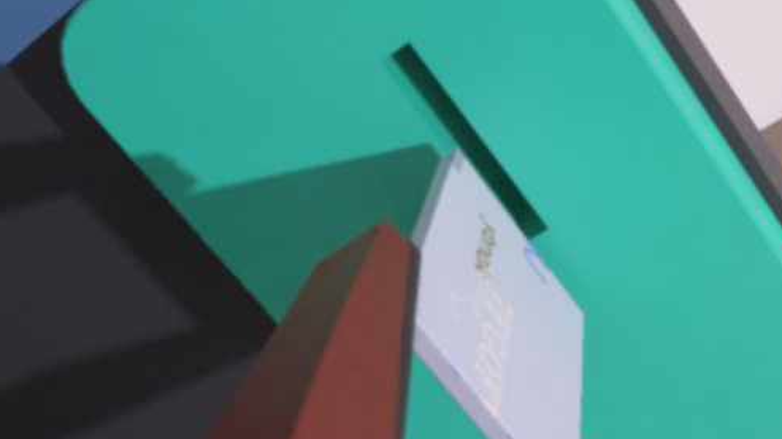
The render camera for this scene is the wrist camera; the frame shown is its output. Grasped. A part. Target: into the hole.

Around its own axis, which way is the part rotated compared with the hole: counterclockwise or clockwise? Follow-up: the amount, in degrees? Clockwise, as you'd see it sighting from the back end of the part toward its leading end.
0 degrees
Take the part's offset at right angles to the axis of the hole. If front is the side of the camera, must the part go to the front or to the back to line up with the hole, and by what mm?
To the front, 8 mm.
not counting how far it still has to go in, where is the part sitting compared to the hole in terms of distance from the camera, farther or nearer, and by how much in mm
farther, 8 mm
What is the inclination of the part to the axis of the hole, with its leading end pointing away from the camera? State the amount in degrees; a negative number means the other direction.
0
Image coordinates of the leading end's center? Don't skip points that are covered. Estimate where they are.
(514, 237)
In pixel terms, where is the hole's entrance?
(466, 148)
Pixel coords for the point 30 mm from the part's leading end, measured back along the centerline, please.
(486, 403)
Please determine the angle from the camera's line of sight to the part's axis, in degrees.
27 degrees
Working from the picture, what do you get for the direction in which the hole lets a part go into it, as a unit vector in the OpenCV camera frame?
[0.13, -0.45, 0.89]
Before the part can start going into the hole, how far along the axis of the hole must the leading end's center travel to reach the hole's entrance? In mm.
3 mm
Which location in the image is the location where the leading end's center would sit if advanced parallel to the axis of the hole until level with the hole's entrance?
(516, 223)
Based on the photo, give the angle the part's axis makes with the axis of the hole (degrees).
0 degrees
